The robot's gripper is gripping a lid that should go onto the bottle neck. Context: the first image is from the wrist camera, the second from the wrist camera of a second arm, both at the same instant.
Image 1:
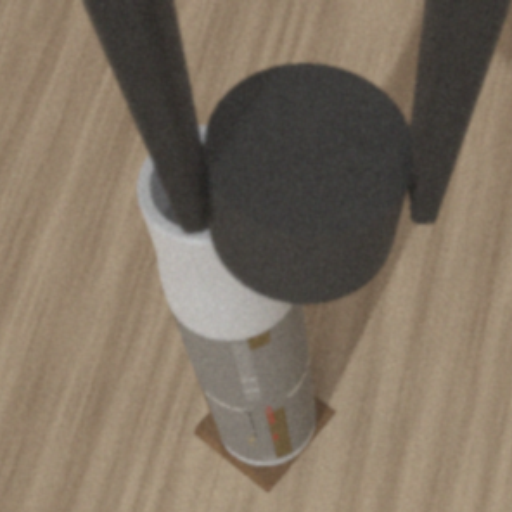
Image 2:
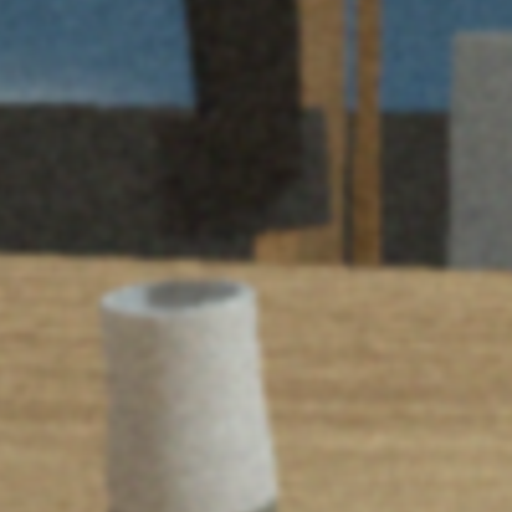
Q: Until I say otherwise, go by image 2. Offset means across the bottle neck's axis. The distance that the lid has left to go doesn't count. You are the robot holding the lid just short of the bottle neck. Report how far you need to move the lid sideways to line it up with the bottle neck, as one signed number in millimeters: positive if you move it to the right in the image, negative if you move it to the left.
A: -13.1 mm
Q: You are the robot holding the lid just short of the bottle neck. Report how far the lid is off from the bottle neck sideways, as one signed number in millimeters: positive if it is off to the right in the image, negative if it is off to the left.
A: +13.1 mm
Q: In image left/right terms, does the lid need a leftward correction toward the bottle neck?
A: Yes
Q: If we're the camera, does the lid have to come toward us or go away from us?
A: toward us
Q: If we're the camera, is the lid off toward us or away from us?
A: away from us
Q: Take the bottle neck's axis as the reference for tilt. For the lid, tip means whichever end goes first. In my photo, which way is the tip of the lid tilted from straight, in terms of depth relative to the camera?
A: Toward the camera
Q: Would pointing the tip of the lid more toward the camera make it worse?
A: Yes
